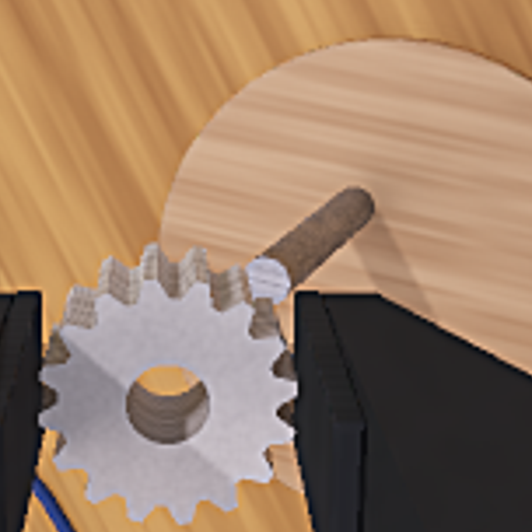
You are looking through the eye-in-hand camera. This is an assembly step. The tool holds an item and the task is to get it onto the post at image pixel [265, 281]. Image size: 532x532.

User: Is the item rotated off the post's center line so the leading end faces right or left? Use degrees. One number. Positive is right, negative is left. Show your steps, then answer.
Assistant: Leading end at (167, 359)
10 mm back along its center line: (167, 397)
If it were straight, that would be at (124, 395)
The difference has a component of 40.3 px right
At about 11.08 px/mm, that's 40.3 / 11.08 = 3.6 mm
Its tail end leans asin(3.6 / 10) = 21° that way, so its leading end points left
Answer: -21
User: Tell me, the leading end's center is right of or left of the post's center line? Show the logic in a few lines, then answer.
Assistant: Leading end at (167, 359), post at (265, 281)
Gap along the axis ≈ 65.7 mm
Pushed straight on, it lands at (352, 204)
Its miss has a component of 84.5 px right
Scale that way ≈ 7.34 px/mm
Offset = 84.5 / 7.34 = 11.5 mm
Answer: Right
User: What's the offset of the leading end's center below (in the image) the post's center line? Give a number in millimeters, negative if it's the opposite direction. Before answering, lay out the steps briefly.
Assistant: Leading end at (167, 359), post at (265, 281)
Gap along the axis ≈ 65.7 mm
Pushed straight on, it lands at (352, 204)
Its miss has a component of 85.1 px up in the image
Scale that way ≈ 7.34 px/mm
Offset = 85.1 / 7.34 = 11.6 mm
Answer: -11.6
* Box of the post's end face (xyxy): [242, 257, 289, 305]
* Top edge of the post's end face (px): (266, 257)
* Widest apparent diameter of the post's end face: 50 px
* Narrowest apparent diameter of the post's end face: 45 px
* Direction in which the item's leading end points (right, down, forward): [0.00, -0.28, 0.96]
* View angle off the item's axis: 19°
